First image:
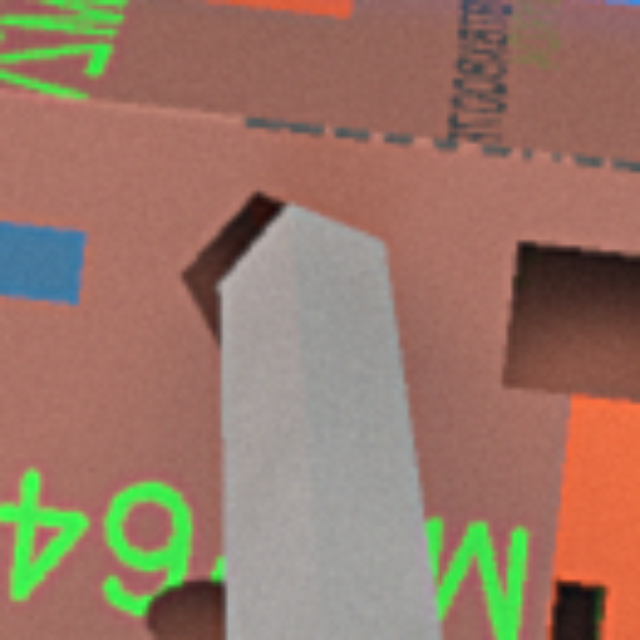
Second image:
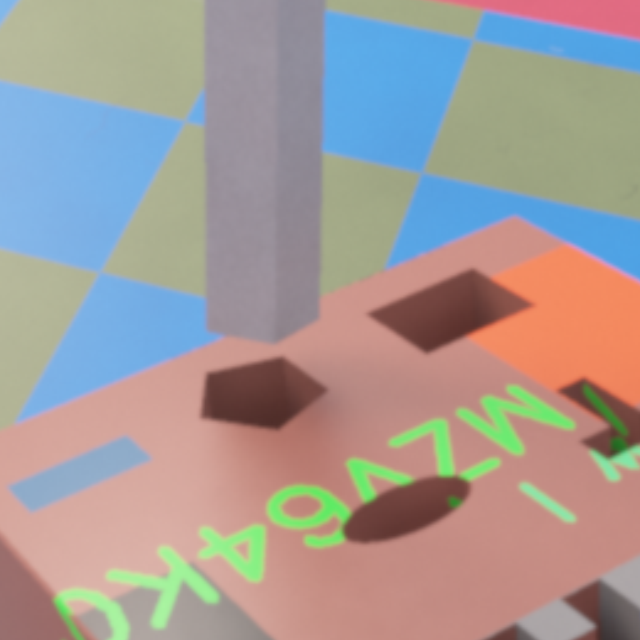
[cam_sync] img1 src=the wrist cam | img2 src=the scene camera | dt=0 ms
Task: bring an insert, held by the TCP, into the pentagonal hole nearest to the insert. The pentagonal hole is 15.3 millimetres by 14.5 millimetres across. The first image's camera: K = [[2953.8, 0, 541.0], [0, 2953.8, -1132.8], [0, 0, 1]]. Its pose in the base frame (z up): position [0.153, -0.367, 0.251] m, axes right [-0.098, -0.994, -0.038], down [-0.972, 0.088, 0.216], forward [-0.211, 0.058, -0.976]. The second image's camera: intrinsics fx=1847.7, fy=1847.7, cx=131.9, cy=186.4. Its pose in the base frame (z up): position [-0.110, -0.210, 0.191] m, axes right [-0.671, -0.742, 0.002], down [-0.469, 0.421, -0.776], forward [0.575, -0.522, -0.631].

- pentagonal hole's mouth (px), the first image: (276, 286)
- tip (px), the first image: (307, 289)
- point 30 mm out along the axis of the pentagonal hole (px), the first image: (234, 475)
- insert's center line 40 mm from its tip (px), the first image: (330, 558)
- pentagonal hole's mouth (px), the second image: (259, 392)
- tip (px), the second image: (258, 317)
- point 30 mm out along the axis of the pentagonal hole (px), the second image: (233, 158)
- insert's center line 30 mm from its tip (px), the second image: (259, 69)
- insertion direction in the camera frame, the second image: [0.12, 0.89, 0.45]
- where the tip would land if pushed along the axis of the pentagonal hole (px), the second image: (264, 371)
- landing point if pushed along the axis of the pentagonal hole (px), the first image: (315, 249)

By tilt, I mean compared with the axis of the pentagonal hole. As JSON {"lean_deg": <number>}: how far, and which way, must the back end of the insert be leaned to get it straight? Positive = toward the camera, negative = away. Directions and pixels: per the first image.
{"lean_deg": -2}

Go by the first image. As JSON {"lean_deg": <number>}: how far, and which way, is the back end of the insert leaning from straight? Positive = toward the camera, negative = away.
{"lean_deg": 2}

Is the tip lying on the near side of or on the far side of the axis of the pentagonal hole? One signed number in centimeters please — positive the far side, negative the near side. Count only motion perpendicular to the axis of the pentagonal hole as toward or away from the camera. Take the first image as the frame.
-0.37

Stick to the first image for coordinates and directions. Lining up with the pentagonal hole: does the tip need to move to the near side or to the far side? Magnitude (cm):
far side, 0.37 cm

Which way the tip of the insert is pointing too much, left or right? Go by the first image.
It points too much to the left.

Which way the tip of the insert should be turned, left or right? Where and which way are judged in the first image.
It should be turned to the right.

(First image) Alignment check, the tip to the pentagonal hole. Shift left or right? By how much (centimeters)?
left, 0.26 cm

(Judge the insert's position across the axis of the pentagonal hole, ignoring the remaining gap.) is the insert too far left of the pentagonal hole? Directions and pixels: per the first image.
no

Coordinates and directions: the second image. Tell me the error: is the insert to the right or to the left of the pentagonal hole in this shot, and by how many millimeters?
To the right, 0.8 millimeters

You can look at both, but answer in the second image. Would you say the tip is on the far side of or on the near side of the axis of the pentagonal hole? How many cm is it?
far side, 0.44 cm

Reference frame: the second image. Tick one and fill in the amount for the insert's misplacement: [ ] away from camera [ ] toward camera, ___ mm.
Away from camera, 4.4 mm
